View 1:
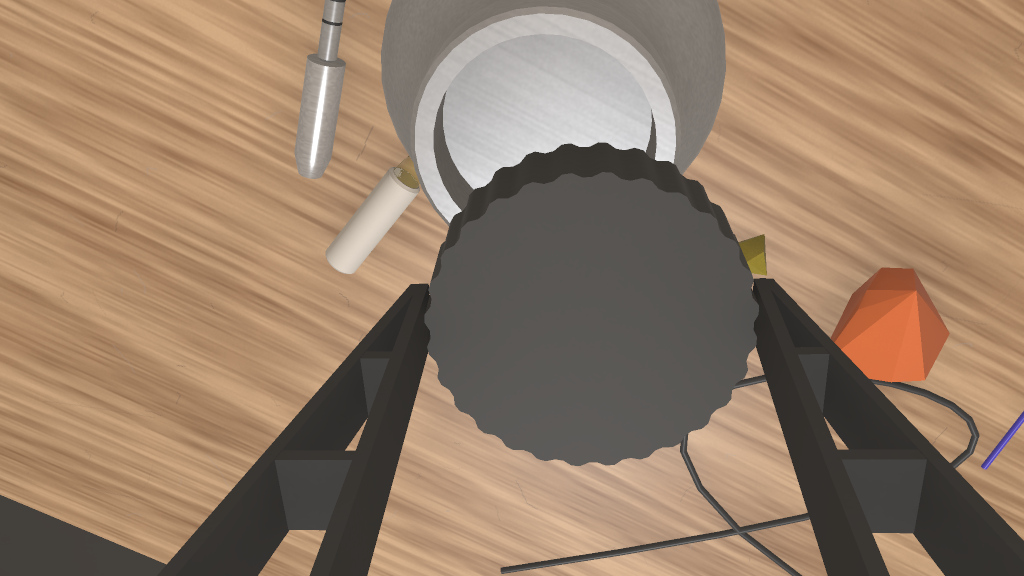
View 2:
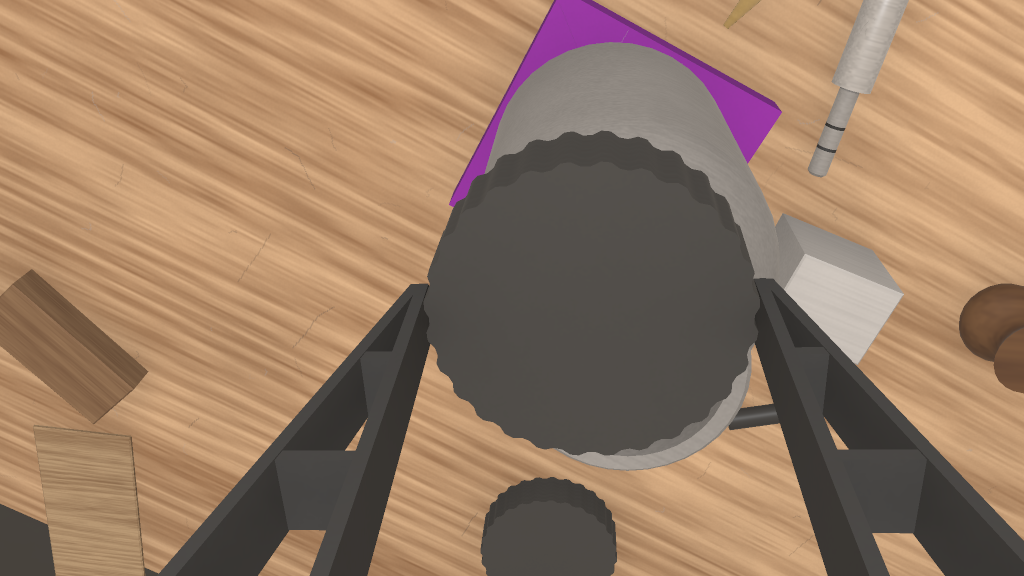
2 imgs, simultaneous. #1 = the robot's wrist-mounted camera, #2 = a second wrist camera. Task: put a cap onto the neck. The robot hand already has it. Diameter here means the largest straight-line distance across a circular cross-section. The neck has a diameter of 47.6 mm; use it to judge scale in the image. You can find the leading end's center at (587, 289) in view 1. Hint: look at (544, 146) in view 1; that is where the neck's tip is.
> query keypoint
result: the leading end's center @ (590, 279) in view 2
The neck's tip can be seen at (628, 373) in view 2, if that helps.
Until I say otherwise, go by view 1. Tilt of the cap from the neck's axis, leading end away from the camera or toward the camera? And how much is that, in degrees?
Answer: away, 2°

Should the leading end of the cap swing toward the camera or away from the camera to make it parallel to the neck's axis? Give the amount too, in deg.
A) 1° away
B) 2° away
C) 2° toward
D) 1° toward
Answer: C

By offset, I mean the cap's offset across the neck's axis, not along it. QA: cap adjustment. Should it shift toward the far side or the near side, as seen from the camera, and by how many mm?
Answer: Near side, 24 mm

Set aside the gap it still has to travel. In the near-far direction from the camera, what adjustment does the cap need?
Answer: Move it nearer the camera.

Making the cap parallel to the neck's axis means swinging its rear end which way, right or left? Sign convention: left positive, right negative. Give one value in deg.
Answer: 1
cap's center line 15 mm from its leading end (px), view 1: (590, 330)
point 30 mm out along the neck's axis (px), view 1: (537, 215)
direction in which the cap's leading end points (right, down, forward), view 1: [0.04, -0.44, 0.90]
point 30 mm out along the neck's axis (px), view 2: (636, 464)
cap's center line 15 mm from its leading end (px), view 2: (589, 320)
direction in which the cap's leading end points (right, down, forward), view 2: [0.09, -0.45, 0.89]
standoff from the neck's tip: 8 mm
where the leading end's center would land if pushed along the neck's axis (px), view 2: (590, 260)
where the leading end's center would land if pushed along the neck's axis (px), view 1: (587, 269)

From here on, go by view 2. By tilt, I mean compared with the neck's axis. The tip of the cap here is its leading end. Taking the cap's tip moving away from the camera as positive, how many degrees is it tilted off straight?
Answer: -2°

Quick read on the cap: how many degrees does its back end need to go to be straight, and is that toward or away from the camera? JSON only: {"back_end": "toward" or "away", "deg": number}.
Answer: {"back_end": "toward", "deg": 2}
